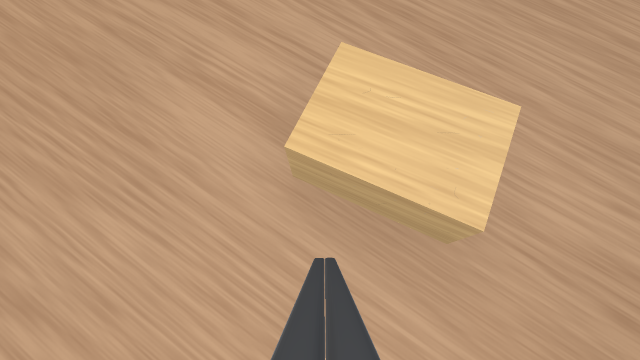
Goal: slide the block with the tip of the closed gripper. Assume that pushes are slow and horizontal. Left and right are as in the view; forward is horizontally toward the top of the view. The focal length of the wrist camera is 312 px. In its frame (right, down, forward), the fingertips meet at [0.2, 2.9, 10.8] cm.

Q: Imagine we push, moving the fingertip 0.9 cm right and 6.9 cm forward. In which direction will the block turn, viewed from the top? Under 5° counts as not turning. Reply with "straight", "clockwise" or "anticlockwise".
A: clockwise

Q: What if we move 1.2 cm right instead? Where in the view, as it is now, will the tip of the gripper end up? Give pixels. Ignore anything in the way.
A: [359, 264]

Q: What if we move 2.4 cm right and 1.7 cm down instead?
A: [385, 267]
